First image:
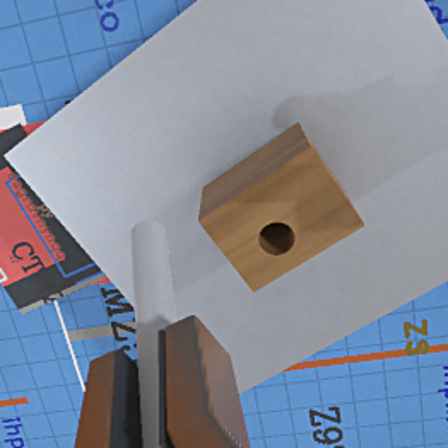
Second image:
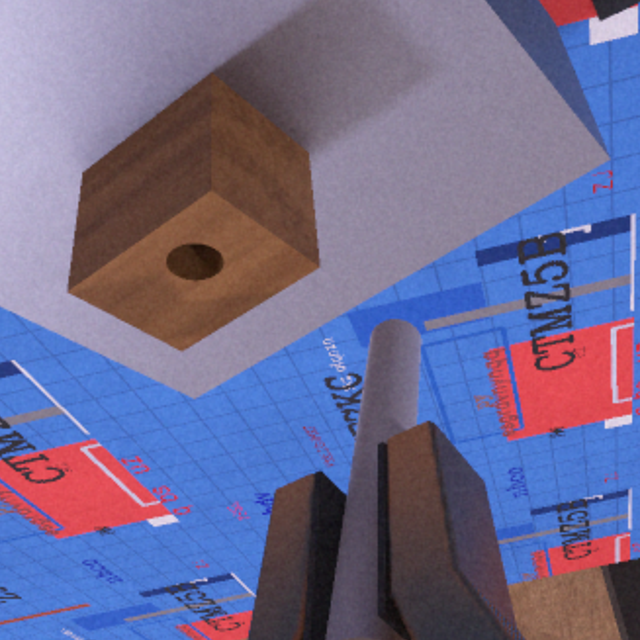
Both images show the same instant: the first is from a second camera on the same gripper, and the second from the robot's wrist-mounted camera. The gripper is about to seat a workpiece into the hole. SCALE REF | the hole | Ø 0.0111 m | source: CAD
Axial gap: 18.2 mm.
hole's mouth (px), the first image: (276, 238)
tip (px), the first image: (147, 233)
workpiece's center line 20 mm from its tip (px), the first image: (152, 287)
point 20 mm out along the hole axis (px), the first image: (281, 266)
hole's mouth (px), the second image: (195, 262)
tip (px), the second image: (395, 340)
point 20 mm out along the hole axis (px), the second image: (193, 344)
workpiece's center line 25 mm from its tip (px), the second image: (387, 420)
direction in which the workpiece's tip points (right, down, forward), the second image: [0.05, -0.50, 0.87]
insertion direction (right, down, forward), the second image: [-0.13, -0.78, 0.62]
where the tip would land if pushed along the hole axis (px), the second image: (384, 270)
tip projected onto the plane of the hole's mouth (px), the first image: (155, 211)
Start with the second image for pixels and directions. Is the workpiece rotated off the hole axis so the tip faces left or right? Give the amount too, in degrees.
11° right
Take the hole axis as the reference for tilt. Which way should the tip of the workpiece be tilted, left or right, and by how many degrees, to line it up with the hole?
Left, 11 degrees
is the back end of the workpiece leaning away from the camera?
no
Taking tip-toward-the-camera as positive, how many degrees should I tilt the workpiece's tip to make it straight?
21 degrees
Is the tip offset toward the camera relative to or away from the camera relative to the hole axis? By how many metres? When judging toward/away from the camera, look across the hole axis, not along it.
0.0065 m away
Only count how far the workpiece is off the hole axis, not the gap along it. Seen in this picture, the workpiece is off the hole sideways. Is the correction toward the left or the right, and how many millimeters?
Toward the left, 37.9 mm
